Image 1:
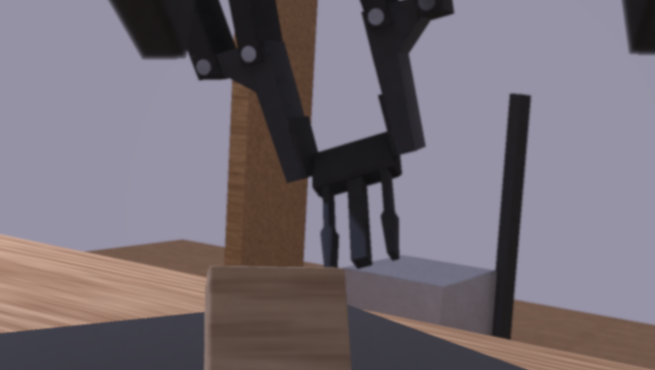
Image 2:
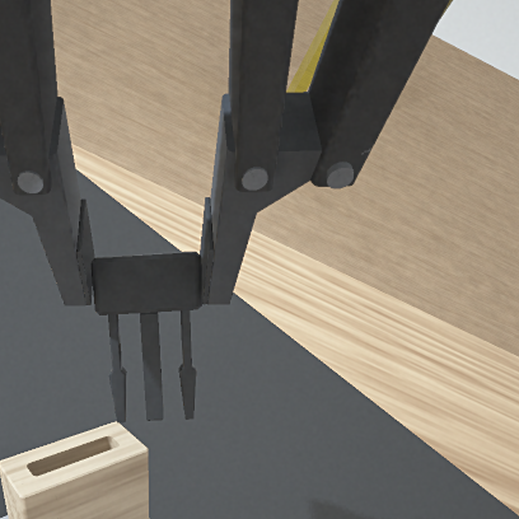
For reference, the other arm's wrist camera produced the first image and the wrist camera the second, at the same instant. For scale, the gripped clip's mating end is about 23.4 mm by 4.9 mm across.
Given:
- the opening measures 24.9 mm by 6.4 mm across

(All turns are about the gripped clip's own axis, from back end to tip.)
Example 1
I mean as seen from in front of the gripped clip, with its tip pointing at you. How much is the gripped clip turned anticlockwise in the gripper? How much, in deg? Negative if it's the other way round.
0

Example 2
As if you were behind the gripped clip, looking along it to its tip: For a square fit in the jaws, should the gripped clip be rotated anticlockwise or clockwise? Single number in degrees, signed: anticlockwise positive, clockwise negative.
0
